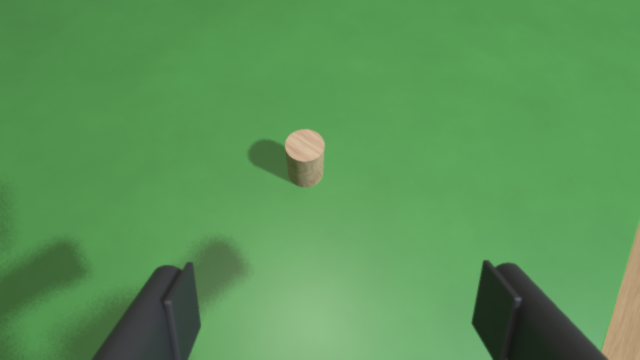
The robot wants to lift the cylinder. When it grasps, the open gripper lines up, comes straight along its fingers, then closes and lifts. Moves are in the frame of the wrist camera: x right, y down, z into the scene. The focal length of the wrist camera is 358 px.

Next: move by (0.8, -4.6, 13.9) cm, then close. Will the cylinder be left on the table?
No

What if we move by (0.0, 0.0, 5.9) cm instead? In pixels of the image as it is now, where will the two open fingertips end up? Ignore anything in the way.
(242, 252) and (419, 251)

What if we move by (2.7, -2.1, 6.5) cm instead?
(303, 205) and (473, 204)

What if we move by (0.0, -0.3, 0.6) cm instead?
(204, 277) and (468, 275)
